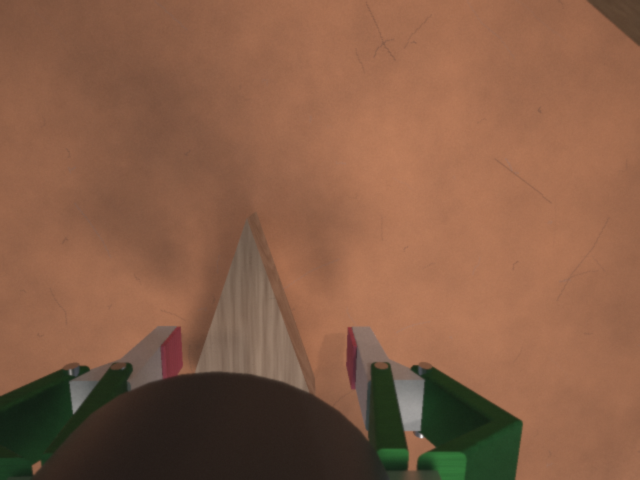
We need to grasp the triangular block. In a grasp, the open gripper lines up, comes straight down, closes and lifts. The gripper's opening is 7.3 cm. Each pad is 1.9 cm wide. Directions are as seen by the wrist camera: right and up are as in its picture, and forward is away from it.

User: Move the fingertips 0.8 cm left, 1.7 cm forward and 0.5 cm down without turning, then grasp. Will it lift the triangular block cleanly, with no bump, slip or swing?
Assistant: Yes.
